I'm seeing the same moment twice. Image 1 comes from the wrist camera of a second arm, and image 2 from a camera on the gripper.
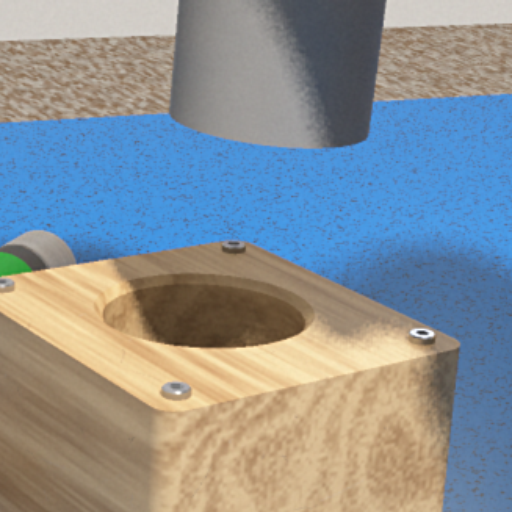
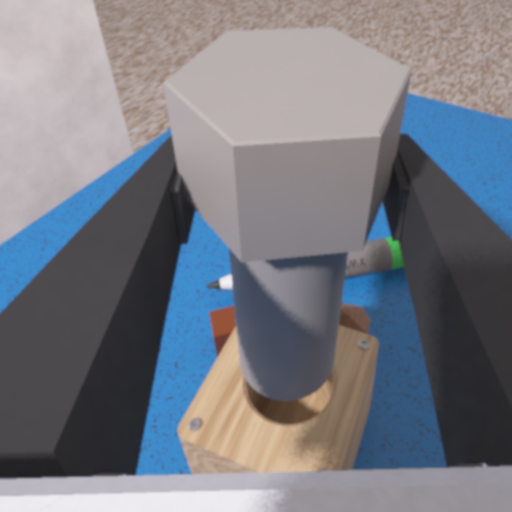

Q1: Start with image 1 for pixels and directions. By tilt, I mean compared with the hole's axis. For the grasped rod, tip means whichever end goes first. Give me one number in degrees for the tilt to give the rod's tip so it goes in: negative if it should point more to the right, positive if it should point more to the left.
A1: -3°
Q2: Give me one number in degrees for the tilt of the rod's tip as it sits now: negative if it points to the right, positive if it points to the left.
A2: +3°
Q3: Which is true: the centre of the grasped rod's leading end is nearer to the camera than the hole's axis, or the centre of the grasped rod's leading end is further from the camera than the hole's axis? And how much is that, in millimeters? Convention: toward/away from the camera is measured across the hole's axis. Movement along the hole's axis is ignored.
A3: 5.4 mm nearer
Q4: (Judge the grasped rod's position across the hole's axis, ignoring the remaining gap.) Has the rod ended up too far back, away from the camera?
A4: No
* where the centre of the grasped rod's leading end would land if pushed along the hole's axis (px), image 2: [289, 404]
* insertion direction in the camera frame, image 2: [0.01, 0.80, 0.60]
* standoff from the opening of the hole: 32.9 mm
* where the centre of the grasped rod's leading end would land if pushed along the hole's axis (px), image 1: [258, 322]
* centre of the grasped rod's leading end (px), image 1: [269, 122]
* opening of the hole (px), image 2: [290, 378]
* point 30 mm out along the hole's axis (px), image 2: [287, 331]
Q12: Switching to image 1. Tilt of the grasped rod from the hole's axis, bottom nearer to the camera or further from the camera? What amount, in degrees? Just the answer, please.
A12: 1° nearer
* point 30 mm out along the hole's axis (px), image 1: [212, 129]
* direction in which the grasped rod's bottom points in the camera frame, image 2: [-0.03, 0.77, 0.63]
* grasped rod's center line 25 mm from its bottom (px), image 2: [287, 308]
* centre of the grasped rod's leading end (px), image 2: [287, 353]
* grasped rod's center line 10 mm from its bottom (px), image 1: [276, 57]
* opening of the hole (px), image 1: [204, 308]
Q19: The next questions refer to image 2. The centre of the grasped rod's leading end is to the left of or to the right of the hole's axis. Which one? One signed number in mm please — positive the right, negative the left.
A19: -0.6
